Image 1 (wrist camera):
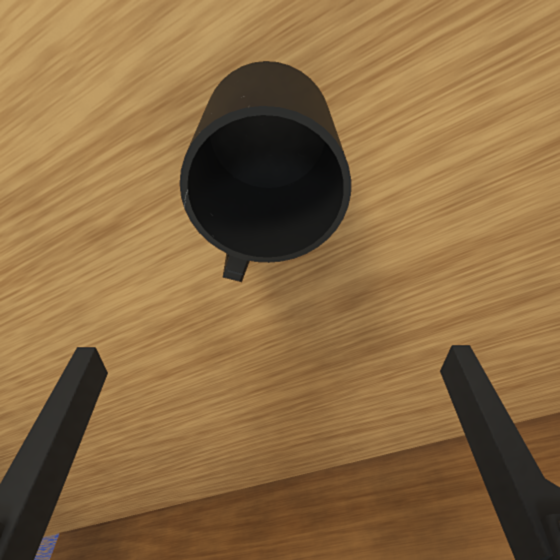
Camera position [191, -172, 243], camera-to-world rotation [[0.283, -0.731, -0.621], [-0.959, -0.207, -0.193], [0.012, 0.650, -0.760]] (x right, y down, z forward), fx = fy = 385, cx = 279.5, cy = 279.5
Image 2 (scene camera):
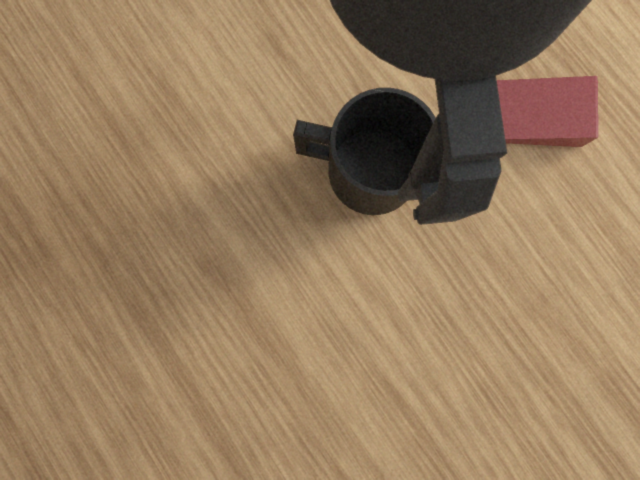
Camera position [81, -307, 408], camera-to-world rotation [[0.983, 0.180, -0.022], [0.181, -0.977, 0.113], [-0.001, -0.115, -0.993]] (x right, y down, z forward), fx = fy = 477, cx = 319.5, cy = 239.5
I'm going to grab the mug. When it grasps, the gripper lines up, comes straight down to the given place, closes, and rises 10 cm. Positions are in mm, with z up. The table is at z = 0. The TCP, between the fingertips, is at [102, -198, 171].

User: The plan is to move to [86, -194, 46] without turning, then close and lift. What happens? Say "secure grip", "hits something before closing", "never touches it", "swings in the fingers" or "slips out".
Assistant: secure grip

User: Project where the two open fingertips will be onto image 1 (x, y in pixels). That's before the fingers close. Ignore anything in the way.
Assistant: [169, 197] and [349, 197]

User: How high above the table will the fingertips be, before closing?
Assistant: 46 mm
